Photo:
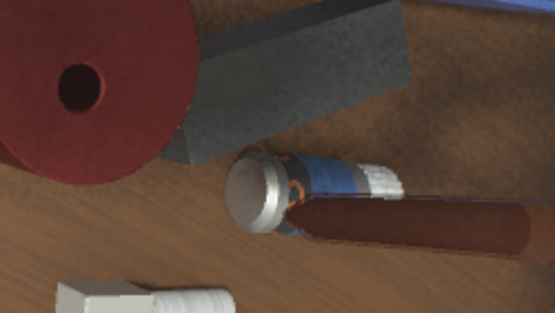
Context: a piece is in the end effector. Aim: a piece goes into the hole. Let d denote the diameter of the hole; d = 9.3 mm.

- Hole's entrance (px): (81, 87)
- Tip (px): (286, 215)
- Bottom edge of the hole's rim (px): (76, 111)
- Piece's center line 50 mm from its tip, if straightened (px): (524, 292)
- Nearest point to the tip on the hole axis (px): (216, 111)
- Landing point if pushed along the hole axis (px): (148, 174)
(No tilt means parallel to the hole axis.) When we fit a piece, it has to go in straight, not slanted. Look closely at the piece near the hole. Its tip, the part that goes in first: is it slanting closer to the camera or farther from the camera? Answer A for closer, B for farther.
B
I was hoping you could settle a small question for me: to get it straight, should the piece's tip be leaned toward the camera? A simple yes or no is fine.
Yes
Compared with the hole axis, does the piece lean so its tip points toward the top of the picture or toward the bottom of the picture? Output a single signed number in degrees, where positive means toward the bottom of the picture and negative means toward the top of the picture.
+9
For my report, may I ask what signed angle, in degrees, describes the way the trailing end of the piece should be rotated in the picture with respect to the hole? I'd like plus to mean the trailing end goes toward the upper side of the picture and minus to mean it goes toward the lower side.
-9°
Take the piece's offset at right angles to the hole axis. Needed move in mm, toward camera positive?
19 mm
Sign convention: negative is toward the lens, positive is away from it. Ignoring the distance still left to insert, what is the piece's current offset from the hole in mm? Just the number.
19
